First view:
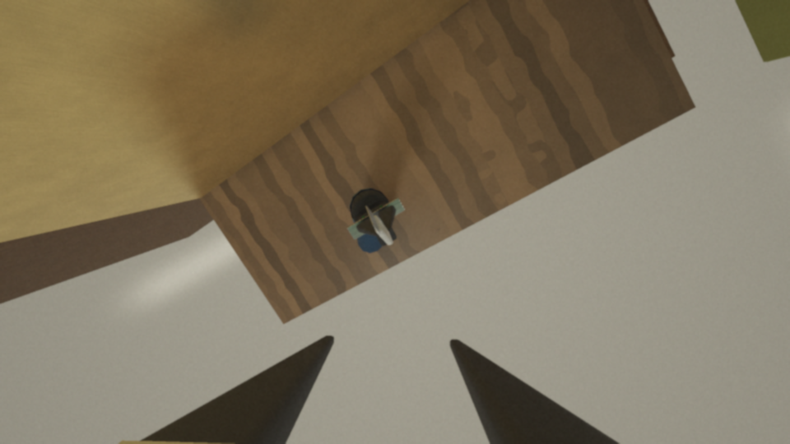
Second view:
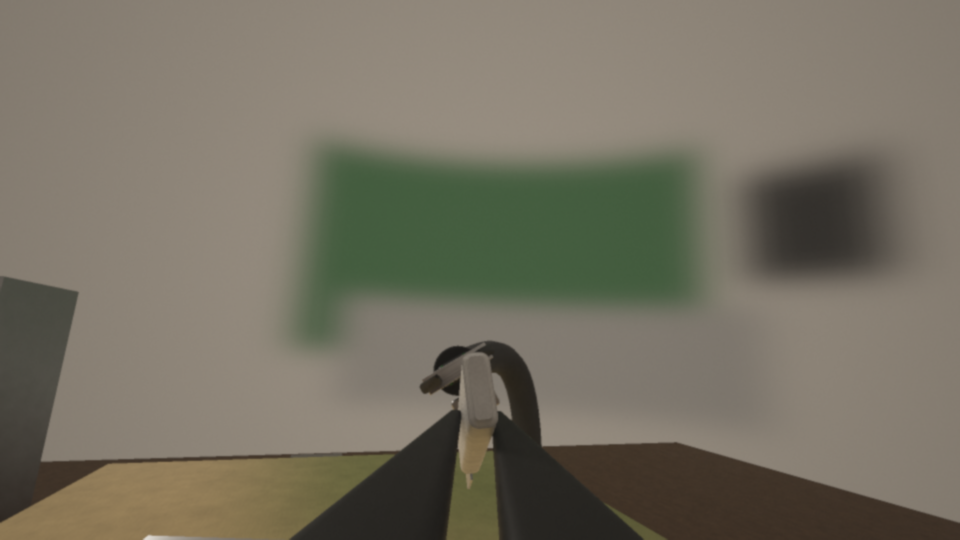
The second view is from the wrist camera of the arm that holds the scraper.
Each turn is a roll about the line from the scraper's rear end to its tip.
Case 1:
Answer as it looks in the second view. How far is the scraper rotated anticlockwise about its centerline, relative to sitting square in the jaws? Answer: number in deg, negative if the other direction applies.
9
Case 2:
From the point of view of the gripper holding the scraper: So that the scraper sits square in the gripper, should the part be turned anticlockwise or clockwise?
Clockwise
